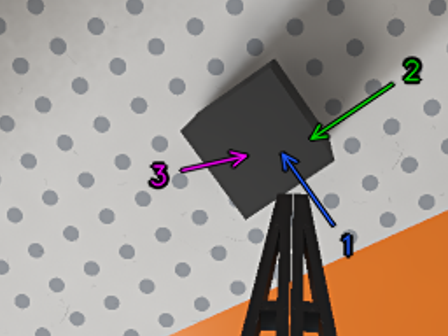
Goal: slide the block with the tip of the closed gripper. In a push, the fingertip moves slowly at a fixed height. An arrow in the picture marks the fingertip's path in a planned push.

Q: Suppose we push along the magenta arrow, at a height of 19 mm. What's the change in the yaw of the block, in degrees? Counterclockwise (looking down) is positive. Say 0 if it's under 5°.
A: 13
